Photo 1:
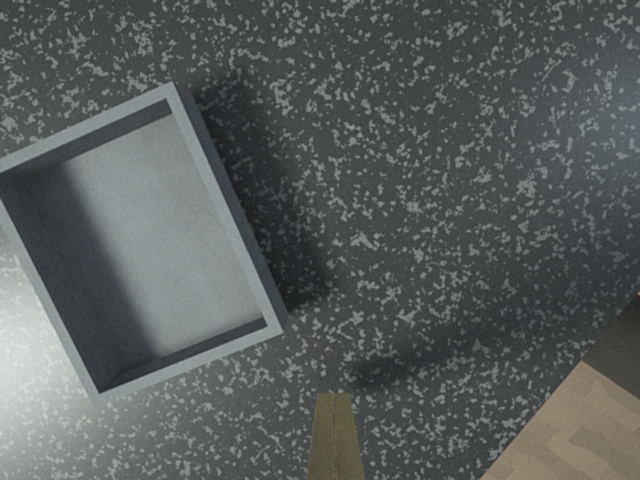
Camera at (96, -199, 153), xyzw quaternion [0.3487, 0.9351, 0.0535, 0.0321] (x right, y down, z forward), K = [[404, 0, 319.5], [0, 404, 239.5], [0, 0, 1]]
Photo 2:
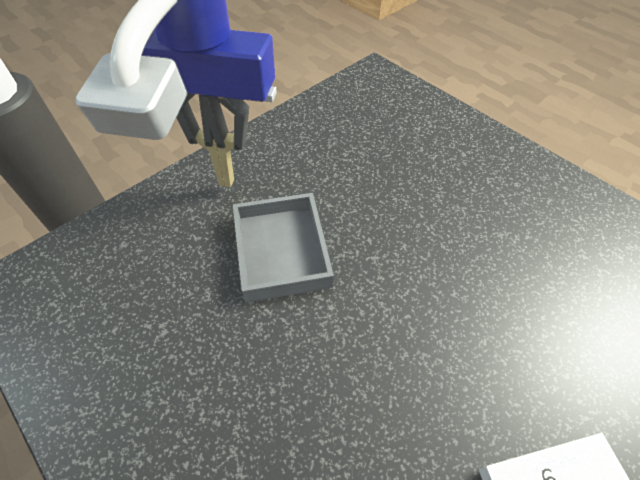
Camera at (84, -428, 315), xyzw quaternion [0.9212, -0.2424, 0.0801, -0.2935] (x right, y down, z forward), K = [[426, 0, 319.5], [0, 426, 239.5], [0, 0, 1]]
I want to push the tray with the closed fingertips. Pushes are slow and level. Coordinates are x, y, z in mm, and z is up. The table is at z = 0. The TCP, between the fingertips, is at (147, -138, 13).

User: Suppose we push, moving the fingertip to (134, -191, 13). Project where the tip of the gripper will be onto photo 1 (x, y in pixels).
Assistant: (264, 276)

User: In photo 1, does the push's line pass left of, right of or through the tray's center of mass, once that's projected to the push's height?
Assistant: Right of it

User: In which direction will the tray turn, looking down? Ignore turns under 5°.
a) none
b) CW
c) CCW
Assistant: c

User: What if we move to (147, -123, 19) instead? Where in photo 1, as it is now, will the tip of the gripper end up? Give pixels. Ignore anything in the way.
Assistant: (360, 445)
